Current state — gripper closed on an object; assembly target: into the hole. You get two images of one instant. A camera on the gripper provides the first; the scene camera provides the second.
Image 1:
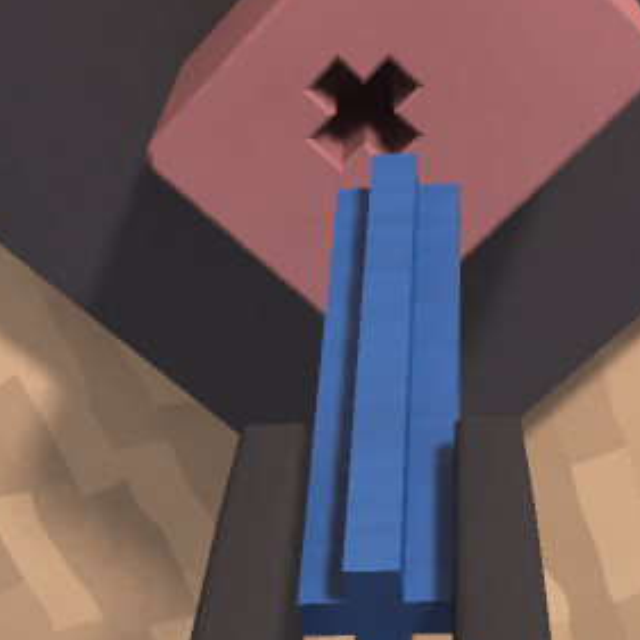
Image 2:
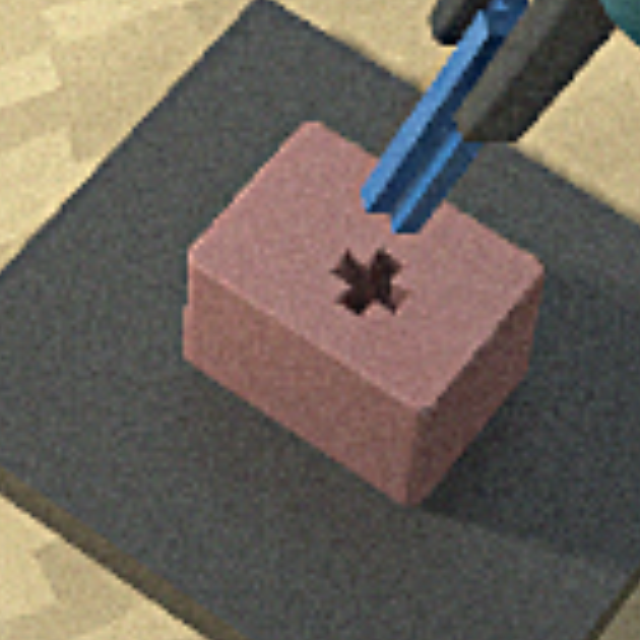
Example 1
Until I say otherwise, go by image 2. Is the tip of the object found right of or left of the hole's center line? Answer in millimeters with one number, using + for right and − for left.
2.9

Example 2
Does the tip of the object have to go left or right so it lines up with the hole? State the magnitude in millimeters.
Left, 2.9 mm

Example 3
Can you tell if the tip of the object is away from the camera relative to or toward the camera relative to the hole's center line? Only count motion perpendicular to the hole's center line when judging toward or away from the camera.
Away

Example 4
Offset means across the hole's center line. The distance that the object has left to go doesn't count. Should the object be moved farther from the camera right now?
No

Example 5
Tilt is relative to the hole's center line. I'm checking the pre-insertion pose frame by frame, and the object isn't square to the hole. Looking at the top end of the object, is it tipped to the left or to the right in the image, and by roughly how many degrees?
To the right, about 17°

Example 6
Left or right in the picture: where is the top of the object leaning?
Right
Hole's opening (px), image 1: (364, 114)
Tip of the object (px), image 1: (399, 203)
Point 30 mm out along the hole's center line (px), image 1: (361, 198)
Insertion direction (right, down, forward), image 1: [0.03, -0.51, 0.86]
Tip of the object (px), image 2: (397, 201)
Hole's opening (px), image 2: (372, 281)
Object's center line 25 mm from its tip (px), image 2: (446, 130)
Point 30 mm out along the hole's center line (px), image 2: (381, 196)
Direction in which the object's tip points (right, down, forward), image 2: [-0.32, 0.54, 0.78]
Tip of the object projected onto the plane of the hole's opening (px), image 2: (390, 260)
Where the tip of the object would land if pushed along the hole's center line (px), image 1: (397, 144)
